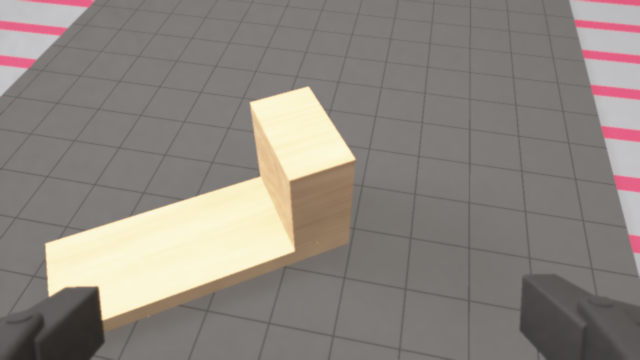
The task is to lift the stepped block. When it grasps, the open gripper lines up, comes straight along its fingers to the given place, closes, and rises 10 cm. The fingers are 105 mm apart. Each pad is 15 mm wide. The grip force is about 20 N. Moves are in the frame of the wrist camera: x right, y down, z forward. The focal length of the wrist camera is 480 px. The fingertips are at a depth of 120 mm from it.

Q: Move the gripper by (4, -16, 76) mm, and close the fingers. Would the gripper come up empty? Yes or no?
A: Yes

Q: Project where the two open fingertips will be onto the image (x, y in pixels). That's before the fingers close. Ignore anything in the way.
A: (195, 223) and (452, 216)

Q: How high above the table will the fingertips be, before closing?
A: 38 mm

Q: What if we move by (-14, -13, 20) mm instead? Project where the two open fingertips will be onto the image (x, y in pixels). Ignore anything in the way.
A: (85, 251) and (446, 242)

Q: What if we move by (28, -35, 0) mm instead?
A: (215, 173) and (632, 164)

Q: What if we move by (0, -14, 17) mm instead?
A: (128, 248) and (496, 239)
